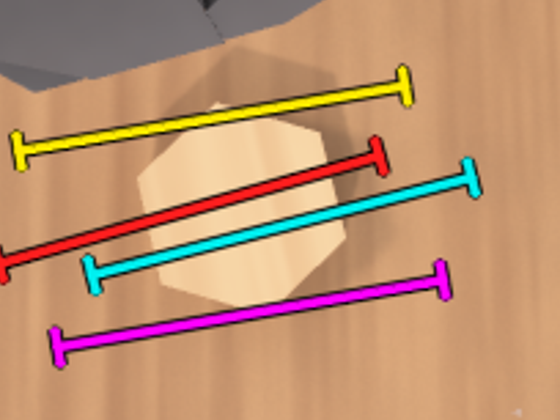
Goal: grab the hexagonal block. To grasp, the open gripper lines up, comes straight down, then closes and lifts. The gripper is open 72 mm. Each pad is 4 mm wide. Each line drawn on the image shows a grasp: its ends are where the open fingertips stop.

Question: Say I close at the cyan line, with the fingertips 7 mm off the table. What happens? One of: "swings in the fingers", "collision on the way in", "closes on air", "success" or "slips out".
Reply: success
